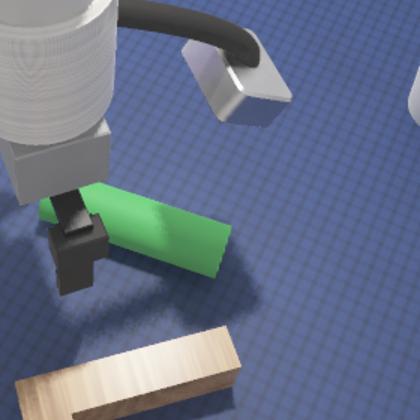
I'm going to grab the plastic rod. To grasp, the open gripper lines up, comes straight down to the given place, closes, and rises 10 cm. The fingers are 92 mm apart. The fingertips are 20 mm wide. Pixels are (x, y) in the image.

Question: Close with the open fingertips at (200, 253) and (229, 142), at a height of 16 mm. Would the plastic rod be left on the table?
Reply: Yes
